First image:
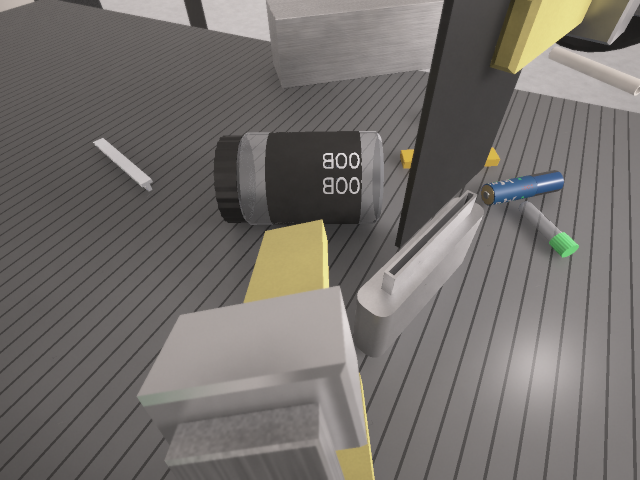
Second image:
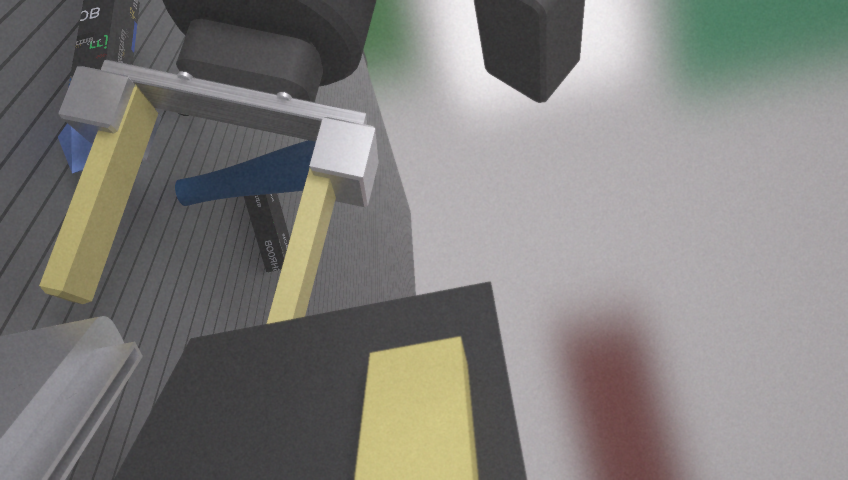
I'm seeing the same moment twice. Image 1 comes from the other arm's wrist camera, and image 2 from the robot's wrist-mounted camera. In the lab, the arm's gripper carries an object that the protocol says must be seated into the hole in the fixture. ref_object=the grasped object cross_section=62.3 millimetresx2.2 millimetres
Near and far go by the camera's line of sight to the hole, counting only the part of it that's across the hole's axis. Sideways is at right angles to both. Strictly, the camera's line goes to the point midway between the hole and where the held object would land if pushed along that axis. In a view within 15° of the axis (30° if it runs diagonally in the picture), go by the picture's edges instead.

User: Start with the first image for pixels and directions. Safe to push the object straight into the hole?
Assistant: Yes. It's lined up and straight, so push it straight in.
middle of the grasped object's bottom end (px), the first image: (443, 202)
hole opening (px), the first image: (435, 229)
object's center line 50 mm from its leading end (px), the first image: (483, 76)
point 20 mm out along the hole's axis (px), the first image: (446, 194)
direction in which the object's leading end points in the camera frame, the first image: [0.03, 0.66, 0.75]
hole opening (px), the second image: (79, 439)
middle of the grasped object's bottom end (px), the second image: (145, 428)
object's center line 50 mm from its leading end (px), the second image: (365, 389)
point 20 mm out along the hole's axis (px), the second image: (163, 424)
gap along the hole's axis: 16 mm
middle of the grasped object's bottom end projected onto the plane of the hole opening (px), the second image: (79, 439)
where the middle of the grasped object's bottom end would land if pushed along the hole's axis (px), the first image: (435, 229)
